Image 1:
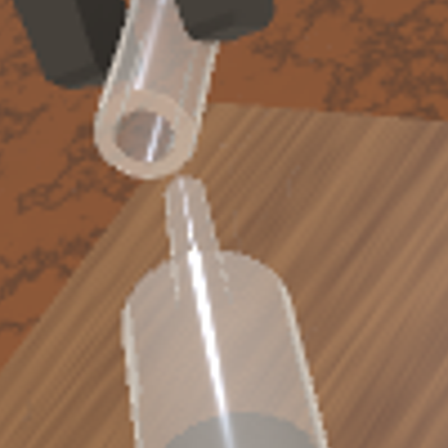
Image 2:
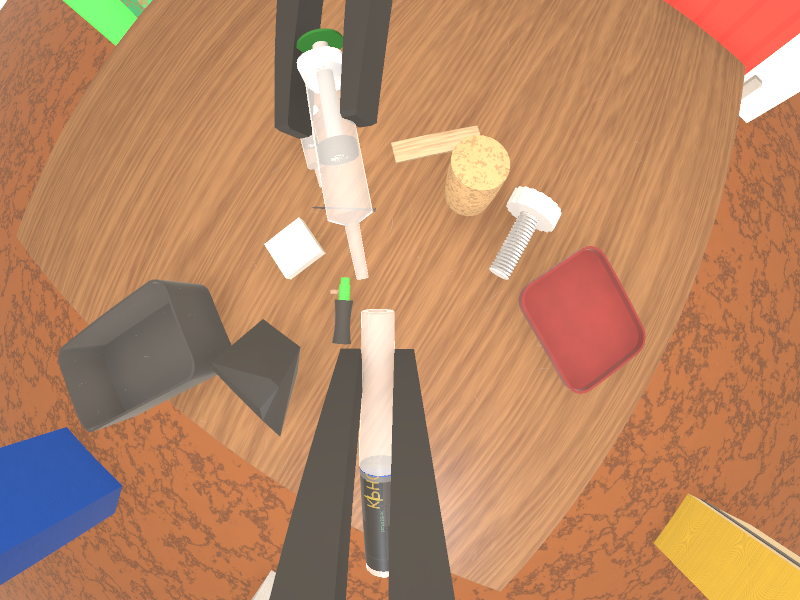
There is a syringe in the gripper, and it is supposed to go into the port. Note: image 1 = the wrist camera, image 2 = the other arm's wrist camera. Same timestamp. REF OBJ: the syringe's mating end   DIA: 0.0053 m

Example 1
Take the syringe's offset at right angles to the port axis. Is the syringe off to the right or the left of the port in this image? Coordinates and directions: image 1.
The right

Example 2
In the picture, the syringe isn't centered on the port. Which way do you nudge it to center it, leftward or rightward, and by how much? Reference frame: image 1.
Leftward, 5.8 mm

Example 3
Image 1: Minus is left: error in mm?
5.8 mm

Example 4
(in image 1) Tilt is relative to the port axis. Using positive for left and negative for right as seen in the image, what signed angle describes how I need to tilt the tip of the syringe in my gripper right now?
-12°

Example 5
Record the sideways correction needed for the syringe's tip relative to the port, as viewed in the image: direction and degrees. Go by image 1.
Right, 12°

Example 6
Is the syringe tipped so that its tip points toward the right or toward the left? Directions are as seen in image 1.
Its tip points toward the left.

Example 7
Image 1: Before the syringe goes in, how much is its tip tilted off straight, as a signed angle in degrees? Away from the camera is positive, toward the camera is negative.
+4°

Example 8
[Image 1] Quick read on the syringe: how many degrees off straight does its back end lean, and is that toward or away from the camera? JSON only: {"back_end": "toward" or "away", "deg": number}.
{"back_end": "toward", "deg": 4}

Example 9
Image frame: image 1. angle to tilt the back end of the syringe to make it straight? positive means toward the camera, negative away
-4°
